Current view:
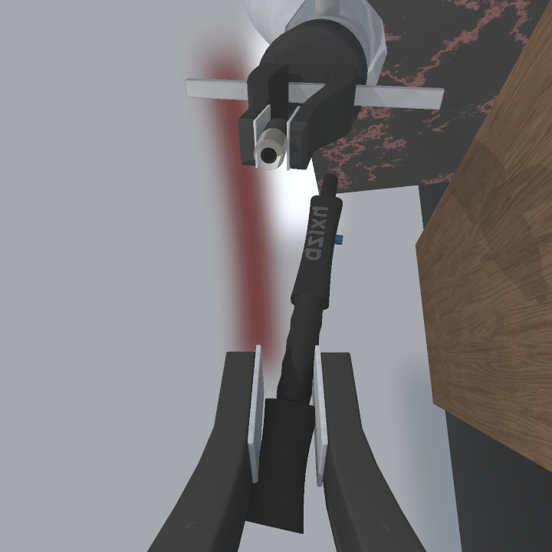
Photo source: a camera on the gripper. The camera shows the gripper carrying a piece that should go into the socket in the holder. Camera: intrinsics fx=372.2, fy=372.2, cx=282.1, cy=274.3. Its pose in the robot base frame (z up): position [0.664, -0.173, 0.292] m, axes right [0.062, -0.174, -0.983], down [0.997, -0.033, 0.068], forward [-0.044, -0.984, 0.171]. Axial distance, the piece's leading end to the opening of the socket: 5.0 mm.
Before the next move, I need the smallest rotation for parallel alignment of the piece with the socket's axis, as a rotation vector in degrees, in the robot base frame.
[-6, 4, 17]
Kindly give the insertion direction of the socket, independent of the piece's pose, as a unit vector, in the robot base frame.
[-0.64, -0.76, -0.02]
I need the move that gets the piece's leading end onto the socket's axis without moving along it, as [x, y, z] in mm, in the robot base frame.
[-6.4, 4.8, 19.3]
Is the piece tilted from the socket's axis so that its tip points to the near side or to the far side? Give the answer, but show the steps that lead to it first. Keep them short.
If it were straight, the piece would be seen about 24° from end-on
It's seen about 42° from end-on
Its back end leans 42 - 24 = 18° to the far side, so its tip points to the near side
Answer: near side
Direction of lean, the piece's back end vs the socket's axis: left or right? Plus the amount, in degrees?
left, 1°
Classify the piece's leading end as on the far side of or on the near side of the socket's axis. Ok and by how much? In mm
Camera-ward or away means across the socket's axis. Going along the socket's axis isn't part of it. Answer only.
far side, 1.4 mm
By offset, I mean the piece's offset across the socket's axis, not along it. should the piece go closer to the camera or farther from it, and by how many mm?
closer to the camera, 1.4 mm
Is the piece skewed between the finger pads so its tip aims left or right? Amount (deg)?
right, 10°
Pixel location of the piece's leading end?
(330, 179)
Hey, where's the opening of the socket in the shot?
(268, 155)
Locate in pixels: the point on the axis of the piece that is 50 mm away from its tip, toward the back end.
(306, 319)
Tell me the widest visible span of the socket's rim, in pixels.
16 px
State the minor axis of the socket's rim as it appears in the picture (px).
15 px
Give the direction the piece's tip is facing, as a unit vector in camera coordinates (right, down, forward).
[0.19, -0.82, 0.54]
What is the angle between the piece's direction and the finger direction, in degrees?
20°
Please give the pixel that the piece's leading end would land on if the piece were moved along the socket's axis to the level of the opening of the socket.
(330, 173)
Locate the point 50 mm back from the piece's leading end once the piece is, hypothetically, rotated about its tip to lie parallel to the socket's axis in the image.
(326, 279)
